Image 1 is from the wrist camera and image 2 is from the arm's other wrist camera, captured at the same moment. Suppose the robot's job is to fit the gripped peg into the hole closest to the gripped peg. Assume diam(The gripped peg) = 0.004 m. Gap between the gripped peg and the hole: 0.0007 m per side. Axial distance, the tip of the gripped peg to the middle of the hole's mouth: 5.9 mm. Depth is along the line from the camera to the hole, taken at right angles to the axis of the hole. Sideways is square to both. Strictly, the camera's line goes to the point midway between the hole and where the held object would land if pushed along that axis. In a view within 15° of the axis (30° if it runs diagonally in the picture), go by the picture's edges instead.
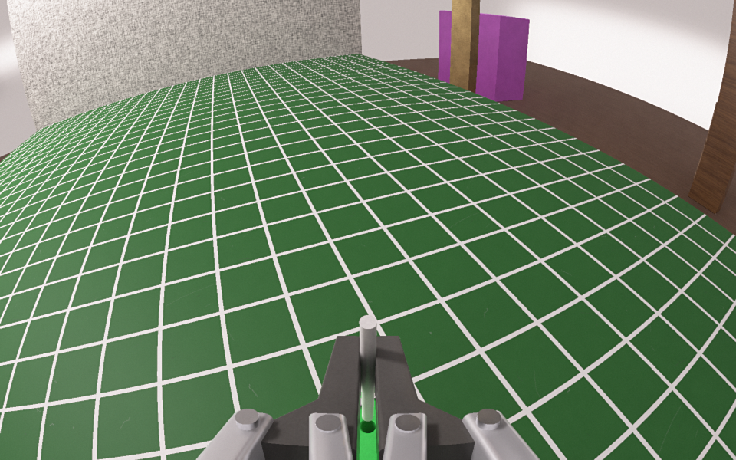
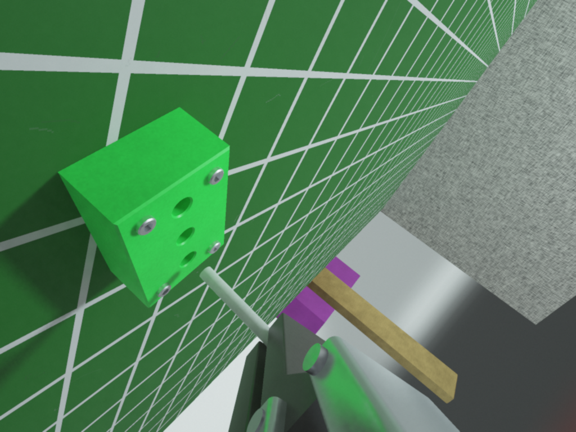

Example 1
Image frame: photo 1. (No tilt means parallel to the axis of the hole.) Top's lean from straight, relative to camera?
3.6° toward the camera.
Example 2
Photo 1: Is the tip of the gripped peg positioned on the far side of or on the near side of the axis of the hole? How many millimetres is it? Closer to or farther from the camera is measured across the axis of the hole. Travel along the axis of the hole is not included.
far side, 1.3 mm
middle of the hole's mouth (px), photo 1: (368, 426)
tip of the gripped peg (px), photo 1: (367, 416)
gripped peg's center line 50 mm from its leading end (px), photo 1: (368, 337)
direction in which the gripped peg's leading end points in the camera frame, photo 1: [0.00, 0.78, 0.62]
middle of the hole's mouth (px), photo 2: (188, 259)
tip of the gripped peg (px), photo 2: (205, 271)
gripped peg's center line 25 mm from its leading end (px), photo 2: (265, 334)
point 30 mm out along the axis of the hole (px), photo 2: (265, 329)
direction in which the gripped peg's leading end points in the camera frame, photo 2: [-0.72, -0.63, 0.29]
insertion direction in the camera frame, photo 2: [-0.76, -0.60, 0.24]
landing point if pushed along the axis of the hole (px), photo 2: (190, 258)
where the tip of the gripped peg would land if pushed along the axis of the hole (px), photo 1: (368, 422)
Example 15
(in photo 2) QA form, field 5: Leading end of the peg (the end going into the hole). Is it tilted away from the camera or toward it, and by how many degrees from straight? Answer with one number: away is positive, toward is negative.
2.2°
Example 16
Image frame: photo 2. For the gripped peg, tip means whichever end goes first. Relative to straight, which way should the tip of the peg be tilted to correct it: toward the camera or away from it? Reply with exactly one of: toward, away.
toward
